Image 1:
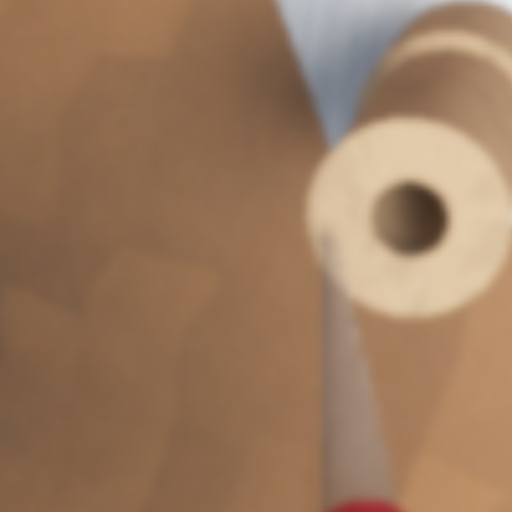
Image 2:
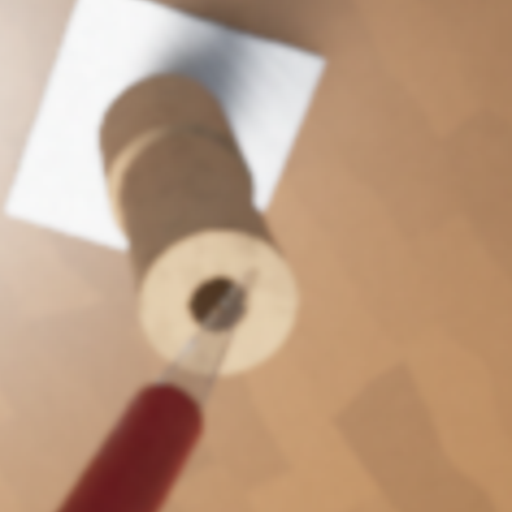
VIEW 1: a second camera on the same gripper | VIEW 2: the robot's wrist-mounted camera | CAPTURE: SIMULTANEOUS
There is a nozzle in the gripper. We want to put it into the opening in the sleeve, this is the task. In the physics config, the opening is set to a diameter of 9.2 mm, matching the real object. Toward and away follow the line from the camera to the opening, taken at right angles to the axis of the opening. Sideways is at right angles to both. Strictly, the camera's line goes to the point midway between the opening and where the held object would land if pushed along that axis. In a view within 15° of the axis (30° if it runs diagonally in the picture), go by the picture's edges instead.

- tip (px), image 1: (330, 237)
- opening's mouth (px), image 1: (410, 219)
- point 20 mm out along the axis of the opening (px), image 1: (388, 269)
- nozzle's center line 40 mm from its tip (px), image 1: (354, 467)
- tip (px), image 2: (254, 271)
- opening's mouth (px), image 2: (218, 304)
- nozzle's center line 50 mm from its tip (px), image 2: (165, 419)
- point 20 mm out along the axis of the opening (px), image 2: (238, 362)
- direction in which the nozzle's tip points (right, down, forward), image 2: [0.36, -0.31, 0.88]
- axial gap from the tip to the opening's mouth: 5 mm
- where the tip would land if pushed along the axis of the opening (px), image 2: (249, 258)
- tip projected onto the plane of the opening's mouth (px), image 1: (336, 226)
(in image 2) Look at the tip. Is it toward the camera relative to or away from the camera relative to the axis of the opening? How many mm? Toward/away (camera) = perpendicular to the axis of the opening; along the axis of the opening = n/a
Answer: toward, 5 mm
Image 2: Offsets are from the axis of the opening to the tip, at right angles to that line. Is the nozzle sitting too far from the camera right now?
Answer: No
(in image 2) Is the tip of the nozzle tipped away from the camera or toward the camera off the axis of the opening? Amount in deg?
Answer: away, 8 degrees
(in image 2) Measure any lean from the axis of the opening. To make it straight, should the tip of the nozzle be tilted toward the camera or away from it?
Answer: The tip should be tilted 8° toward the camera.
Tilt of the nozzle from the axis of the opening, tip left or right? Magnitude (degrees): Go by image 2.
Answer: right, 18 degrees
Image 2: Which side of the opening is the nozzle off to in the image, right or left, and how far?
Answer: Right, 6 mm
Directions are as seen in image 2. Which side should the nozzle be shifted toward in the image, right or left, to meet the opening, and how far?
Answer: Left, 6 mm
